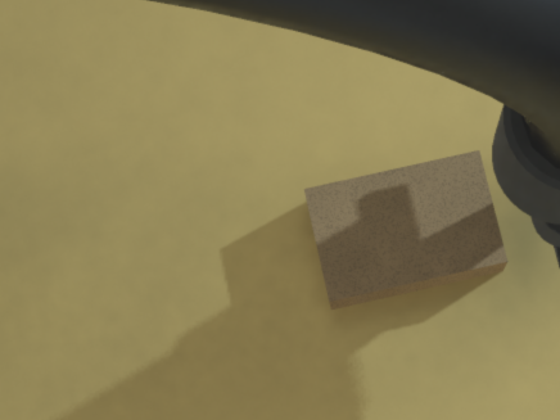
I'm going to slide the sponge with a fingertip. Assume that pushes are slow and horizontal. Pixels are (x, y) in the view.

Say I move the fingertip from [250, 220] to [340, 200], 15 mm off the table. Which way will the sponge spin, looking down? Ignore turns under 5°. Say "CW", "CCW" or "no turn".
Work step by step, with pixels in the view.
In the view, it goes mostly right.
The center of mass is at [404, 230].
The push's line passes above the center of mass.
Pushing right, above the center of mass, turns it clockwise.
Answer: CW
